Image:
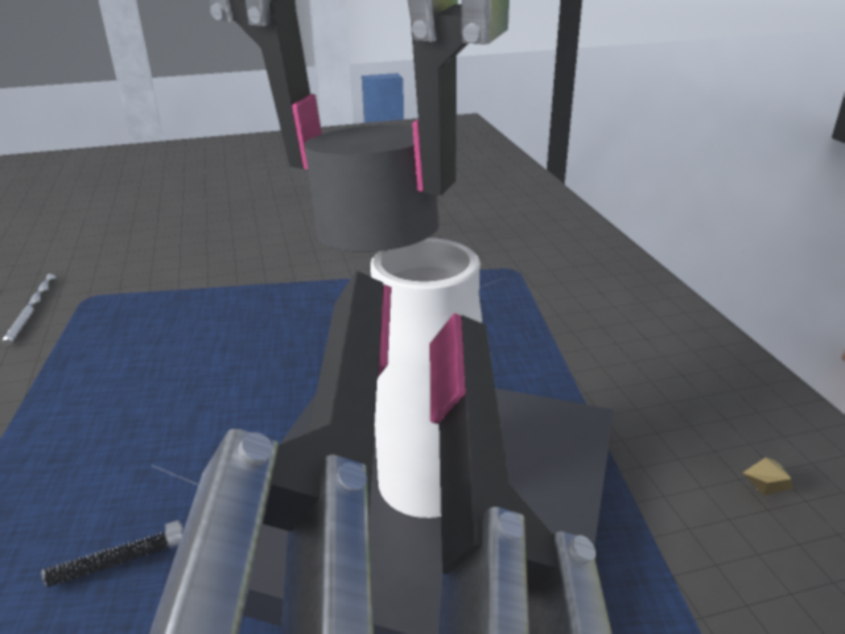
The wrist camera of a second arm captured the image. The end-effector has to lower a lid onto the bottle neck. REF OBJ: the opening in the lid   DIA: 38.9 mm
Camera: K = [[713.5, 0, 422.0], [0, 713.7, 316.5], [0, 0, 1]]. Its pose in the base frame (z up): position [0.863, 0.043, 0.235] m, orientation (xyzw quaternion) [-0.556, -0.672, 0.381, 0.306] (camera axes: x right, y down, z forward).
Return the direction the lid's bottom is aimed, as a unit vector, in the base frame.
[0.08, 0.08, -0.99]
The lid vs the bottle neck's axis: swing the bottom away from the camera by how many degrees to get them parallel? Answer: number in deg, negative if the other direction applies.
5
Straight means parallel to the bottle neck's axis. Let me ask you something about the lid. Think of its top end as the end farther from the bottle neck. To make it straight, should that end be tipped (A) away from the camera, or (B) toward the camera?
B
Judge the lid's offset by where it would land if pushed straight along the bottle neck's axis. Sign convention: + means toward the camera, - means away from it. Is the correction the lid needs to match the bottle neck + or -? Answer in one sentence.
The correction is +.
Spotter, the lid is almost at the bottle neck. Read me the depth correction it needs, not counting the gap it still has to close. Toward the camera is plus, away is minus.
+5 mm
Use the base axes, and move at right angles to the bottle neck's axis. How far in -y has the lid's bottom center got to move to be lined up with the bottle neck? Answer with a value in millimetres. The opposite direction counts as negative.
-17
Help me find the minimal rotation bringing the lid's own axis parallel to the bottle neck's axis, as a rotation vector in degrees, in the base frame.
[-4, 4, 0]
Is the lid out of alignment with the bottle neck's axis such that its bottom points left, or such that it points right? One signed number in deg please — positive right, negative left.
3
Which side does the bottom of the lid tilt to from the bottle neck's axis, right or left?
Right
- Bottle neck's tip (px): [425, 260]
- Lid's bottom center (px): [378, 229]
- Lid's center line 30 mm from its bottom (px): [369, 143]
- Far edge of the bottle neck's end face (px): [423, 238]
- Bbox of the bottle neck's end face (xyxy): [373, 238, 477, 285]
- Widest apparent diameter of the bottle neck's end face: 104 px
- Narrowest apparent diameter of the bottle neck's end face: 47 px
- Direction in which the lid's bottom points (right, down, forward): [0.07, 0.89, 0.44]
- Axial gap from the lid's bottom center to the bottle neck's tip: 10 mm
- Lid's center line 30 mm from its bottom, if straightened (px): [374, 145]
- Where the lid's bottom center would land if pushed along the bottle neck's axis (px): [379, 255]
